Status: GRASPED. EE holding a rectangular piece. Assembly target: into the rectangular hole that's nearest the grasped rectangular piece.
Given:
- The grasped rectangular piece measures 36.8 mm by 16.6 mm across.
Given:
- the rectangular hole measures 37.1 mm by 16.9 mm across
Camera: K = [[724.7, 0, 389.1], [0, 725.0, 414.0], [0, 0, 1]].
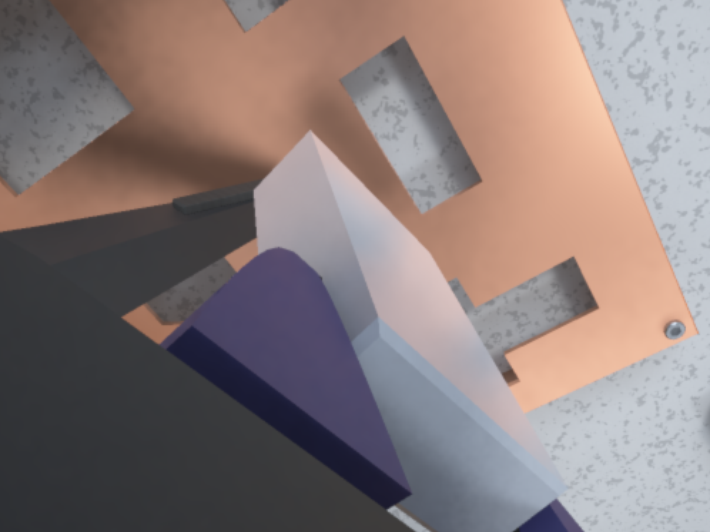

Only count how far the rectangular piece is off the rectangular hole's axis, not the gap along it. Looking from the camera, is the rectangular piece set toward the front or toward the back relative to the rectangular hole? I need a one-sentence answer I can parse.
It is set toward the back.
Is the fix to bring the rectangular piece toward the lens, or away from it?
Toward the lens, 12 mm.
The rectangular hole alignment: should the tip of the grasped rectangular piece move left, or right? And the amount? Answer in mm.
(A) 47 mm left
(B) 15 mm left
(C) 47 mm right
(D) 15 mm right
D
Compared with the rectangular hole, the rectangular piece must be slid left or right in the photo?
Right
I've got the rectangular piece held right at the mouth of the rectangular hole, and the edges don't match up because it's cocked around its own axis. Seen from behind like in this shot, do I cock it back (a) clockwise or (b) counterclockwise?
a
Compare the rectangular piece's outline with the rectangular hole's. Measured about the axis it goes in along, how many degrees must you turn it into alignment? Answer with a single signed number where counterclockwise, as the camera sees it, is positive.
-11 degrees
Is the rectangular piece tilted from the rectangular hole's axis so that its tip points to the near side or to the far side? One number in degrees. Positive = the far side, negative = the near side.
3
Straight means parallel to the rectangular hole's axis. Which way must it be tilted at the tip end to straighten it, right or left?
right
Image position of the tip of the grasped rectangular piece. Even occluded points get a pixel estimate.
(344, 220)
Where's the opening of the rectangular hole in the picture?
(413, 132)
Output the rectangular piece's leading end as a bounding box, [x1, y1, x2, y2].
[261, 137, 420, 293]
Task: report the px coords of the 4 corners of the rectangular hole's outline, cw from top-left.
(338, 80), (404, 35), (482, 181), (422, 216)
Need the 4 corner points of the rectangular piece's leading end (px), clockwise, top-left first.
(309, 137), (420, 250), (375, 293), (261, 188)
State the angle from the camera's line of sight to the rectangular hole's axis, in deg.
16
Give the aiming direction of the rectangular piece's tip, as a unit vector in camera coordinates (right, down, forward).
[-0.18, -0.56, 0.81]
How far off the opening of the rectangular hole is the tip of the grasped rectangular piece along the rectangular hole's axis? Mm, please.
24 mm
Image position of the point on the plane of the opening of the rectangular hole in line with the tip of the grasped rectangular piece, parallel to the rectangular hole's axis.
(349, 181)
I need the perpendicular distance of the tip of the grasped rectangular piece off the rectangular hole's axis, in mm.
19
